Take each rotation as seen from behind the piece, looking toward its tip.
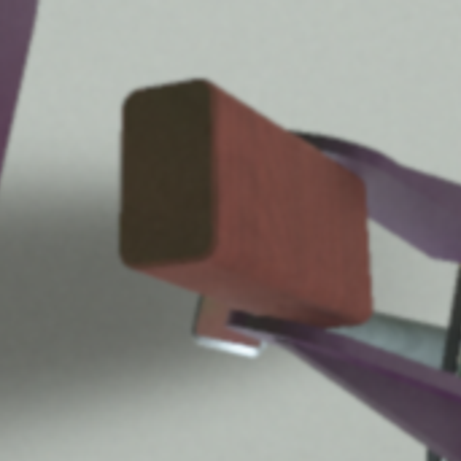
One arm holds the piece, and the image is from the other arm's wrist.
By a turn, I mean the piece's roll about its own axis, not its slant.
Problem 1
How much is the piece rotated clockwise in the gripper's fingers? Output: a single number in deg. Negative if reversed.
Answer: +16
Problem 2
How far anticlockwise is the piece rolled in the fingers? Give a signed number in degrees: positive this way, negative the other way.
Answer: -16
